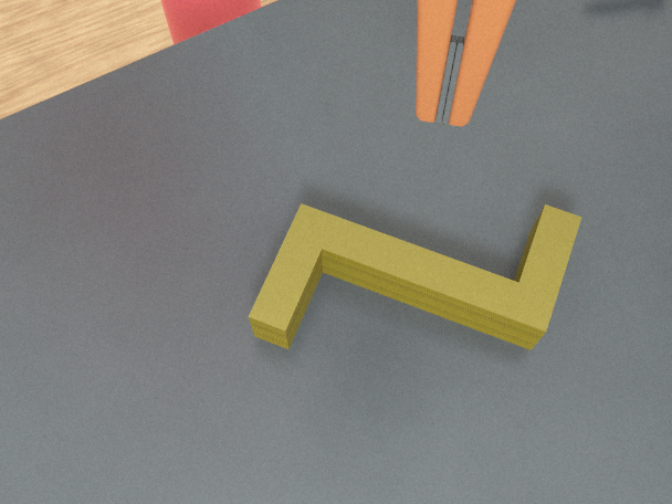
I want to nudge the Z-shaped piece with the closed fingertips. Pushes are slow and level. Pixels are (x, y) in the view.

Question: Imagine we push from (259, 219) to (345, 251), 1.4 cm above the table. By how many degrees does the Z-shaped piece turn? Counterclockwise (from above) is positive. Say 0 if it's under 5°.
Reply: 0
